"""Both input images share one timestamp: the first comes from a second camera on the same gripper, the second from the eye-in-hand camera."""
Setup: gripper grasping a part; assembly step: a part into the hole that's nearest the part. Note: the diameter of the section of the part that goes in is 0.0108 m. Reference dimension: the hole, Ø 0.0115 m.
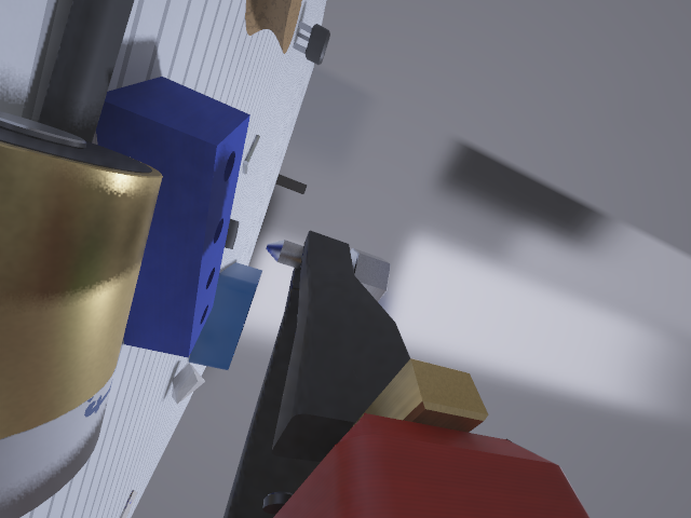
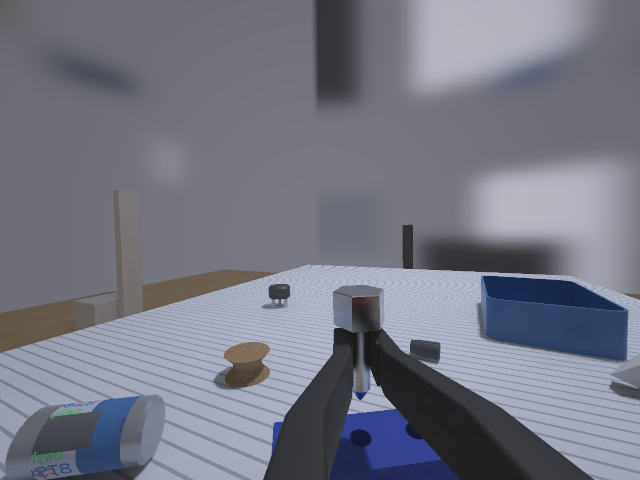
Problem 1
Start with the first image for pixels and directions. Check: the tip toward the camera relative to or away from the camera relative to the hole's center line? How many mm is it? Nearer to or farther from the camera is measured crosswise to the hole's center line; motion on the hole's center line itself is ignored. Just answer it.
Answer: Away, 0.2 mm
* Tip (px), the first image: (266, 246)
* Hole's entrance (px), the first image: (218, 230)
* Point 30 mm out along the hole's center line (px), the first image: (286, 252)
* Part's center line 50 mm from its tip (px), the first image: (367, 278)
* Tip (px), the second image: (360, 398)
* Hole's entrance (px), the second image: (360, 437)
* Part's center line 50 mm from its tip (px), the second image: (358, 302)
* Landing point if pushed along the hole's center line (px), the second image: (360, 437)
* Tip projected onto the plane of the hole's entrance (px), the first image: (218, 230)
